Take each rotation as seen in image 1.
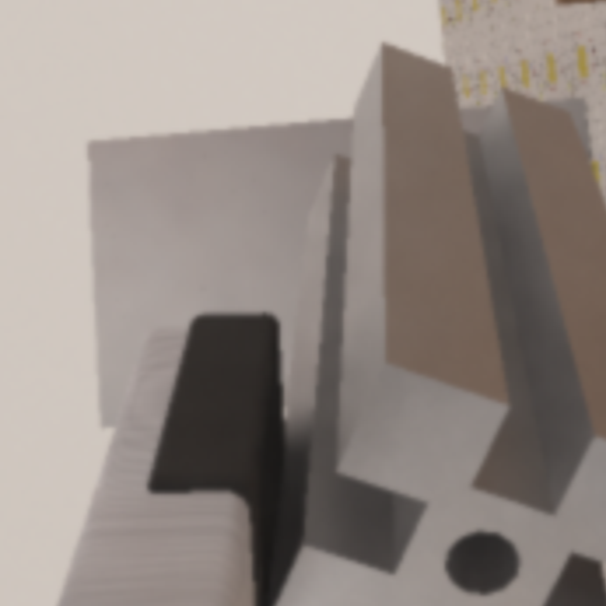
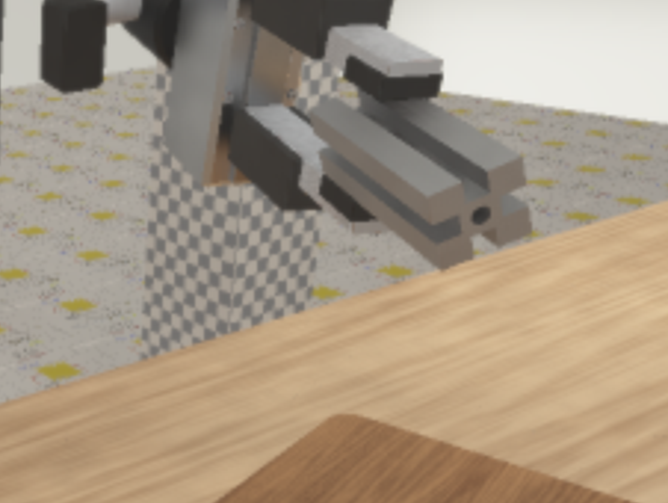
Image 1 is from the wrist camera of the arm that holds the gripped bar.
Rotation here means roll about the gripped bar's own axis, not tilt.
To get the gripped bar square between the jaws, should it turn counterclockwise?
Yes

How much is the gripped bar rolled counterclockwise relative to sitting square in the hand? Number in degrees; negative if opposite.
-23
